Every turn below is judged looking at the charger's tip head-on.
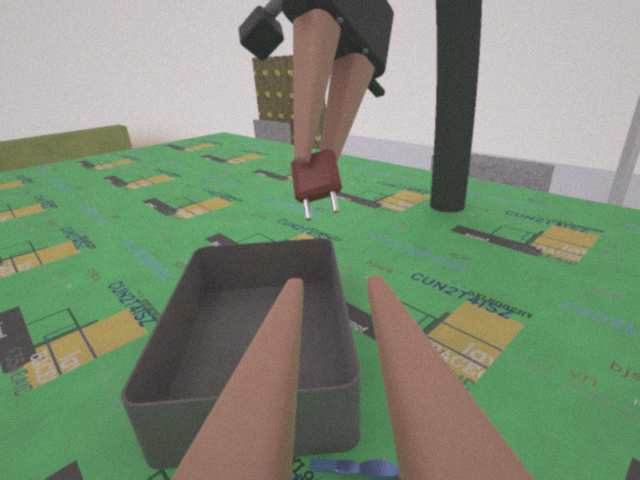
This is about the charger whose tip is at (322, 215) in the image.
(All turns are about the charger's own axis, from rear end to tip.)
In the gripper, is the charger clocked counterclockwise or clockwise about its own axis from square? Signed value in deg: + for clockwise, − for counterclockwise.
22

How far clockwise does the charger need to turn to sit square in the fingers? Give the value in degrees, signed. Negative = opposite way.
-22
